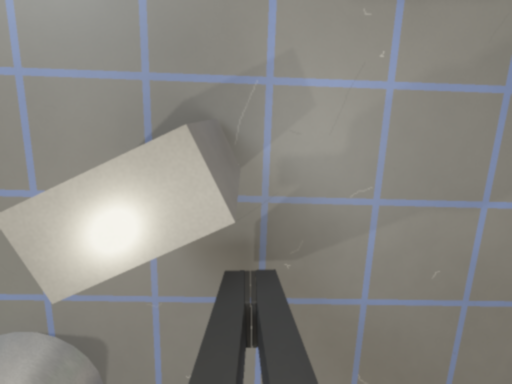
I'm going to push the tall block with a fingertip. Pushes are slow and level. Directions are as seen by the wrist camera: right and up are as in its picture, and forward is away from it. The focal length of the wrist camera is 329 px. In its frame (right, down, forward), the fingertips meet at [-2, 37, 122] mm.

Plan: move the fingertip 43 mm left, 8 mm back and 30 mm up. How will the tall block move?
It slides, and turns clockwise by about 35° (seen from above).
